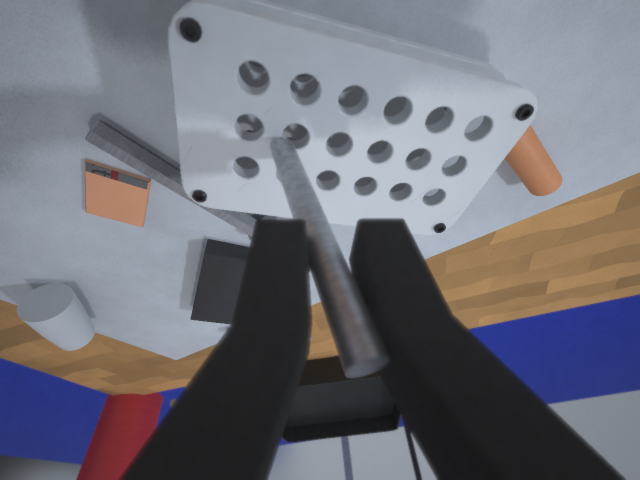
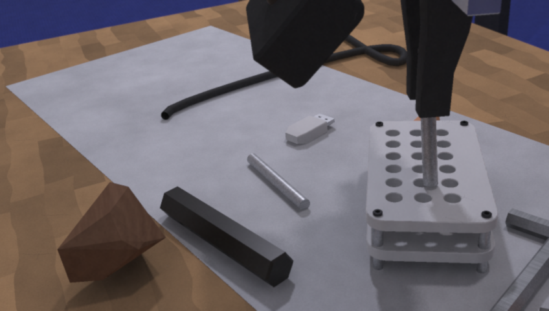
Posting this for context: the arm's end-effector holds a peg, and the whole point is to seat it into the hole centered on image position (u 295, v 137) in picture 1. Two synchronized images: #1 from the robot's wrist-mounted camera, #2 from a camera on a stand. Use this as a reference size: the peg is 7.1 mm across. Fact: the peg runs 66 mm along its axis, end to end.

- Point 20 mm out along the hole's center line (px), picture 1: x=297, y=177
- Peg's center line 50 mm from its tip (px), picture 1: x=335, y=284
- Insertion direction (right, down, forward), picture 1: [-0.08, -0.72, 0.69]
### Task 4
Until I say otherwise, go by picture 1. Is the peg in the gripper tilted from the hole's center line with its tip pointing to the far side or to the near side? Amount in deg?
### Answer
Far side, 1°
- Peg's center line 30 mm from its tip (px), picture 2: x=428, y=123
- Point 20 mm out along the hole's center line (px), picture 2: x=422, y=146
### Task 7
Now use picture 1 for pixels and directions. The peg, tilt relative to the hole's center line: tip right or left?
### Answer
Left
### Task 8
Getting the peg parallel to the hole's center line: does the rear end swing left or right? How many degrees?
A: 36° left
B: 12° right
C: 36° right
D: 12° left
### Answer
D
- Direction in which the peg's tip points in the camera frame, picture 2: [0.11, 0.95, 0.30]
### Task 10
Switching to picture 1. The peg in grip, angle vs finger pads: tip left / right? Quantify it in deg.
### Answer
Left, 12°
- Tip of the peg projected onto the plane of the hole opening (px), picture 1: x=283, y=147
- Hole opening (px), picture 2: x=421, y=182
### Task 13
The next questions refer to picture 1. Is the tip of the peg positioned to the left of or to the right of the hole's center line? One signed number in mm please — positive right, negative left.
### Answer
-4
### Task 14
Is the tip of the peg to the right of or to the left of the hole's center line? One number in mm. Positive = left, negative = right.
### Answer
4
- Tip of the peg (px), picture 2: x=430, y=183
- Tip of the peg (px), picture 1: x=283, y=149
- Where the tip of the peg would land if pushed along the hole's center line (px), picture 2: x=430, y=186
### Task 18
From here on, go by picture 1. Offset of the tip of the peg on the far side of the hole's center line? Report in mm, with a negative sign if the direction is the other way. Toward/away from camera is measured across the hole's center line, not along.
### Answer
3
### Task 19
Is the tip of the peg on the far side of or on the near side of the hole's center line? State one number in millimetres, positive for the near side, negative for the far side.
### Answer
-3
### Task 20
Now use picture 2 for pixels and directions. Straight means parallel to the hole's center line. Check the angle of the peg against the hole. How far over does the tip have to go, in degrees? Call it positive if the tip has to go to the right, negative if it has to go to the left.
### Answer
-4°
